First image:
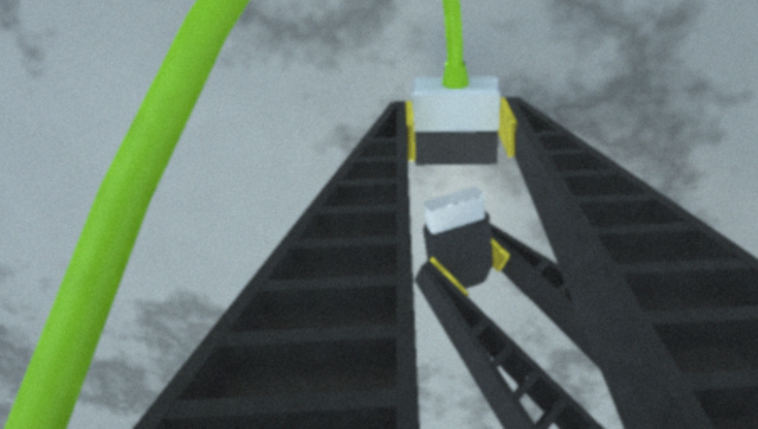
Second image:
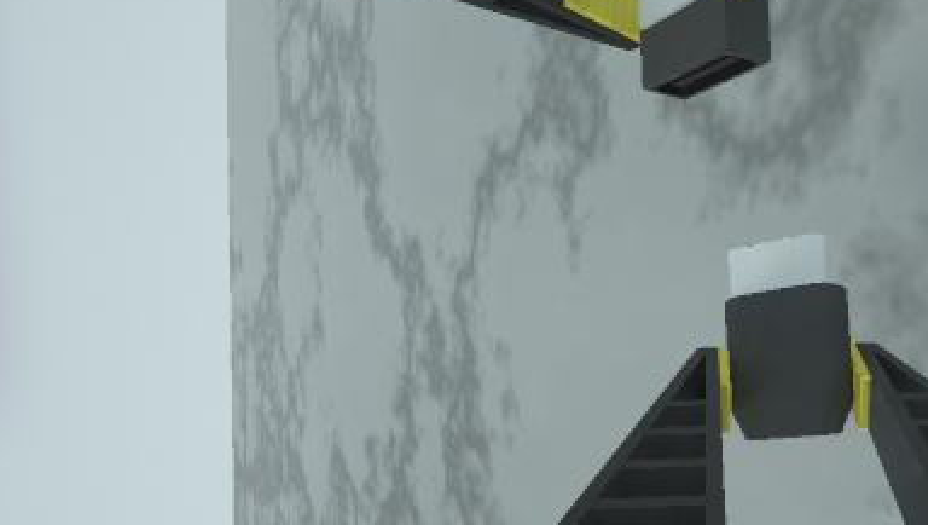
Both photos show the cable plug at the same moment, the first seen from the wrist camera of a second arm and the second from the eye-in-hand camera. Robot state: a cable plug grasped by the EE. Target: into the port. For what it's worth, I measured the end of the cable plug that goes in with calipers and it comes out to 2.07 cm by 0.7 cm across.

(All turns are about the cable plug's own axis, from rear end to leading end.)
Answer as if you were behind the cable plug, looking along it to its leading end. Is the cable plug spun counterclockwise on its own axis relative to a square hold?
yes
